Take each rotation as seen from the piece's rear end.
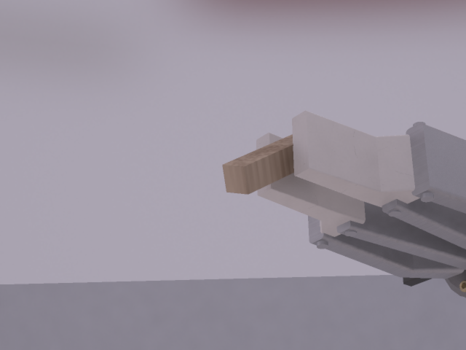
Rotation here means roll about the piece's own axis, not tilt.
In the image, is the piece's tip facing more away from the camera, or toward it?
toward
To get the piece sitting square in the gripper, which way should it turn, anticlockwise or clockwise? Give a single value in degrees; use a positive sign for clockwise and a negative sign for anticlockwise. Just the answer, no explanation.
26
